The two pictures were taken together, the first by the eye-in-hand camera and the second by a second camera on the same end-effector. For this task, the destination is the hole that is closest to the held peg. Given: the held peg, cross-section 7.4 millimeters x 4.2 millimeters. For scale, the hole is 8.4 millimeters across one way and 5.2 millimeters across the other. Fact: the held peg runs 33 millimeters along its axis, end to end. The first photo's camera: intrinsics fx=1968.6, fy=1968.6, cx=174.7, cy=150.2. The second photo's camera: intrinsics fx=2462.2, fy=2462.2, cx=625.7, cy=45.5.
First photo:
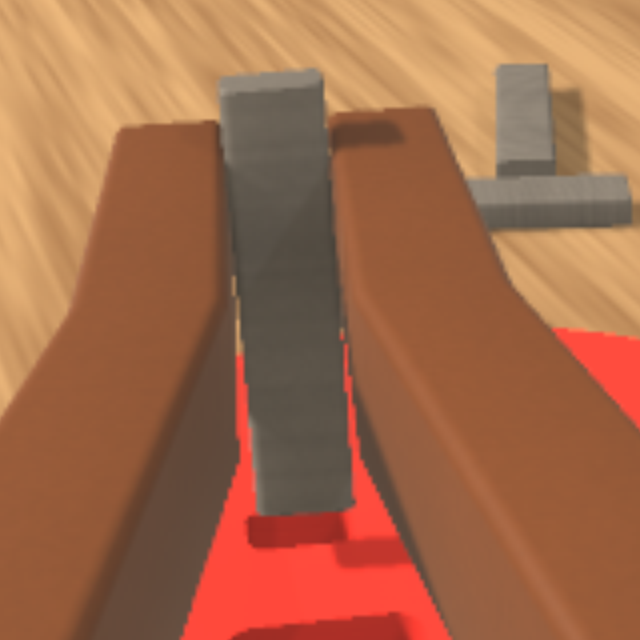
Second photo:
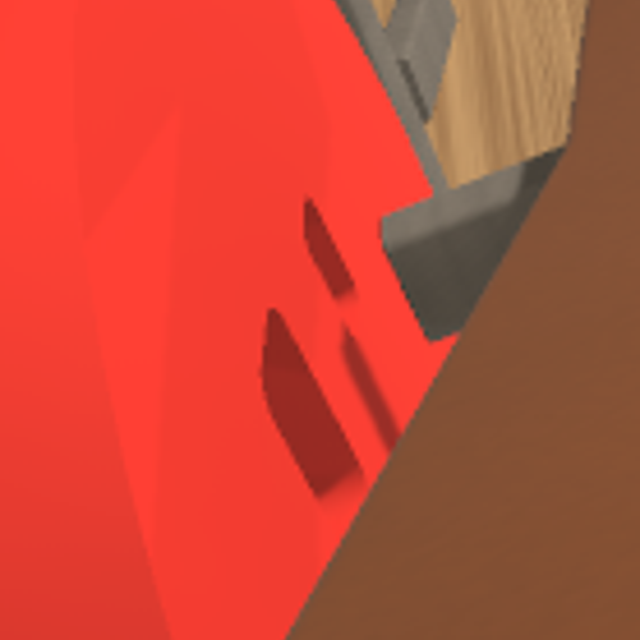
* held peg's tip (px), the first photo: (305, 501)
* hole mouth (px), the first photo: (300, 527)
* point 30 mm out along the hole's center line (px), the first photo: (275, 176)
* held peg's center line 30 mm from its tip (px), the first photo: (273, 123)
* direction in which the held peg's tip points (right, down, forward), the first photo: [0.10, 0.95, 0.30]
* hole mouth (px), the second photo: (332, 267)
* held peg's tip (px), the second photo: (404, 280)
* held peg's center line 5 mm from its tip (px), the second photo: (484, 249)
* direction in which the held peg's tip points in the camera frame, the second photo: [-0.93, 0.37, 0.04]
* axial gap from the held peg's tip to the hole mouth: 4.6 mm
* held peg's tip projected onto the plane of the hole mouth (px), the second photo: (330, 305)
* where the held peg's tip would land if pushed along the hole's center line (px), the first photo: (309, 553)
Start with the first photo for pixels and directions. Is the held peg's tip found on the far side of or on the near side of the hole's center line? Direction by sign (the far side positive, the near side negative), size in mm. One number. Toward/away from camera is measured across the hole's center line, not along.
-3.5
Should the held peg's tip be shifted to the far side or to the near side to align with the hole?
far side
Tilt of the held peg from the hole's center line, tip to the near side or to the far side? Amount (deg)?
near side, 5°
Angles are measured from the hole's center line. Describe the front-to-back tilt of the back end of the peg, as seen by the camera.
Leaning away from the camera
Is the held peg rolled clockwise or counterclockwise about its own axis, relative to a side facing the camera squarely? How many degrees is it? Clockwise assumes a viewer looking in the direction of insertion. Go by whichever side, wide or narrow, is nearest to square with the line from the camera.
0°
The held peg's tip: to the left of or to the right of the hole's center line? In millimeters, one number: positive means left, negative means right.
-0.5
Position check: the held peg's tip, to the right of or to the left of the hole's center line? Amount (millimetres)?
right, 0.5 mm
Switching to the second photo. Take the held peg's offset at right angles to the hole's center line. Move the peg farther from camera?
Yes
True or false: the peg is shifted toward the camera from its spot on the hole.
True
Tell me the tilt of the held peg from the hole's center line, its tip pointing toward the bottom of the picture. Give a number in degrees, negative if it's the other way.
3
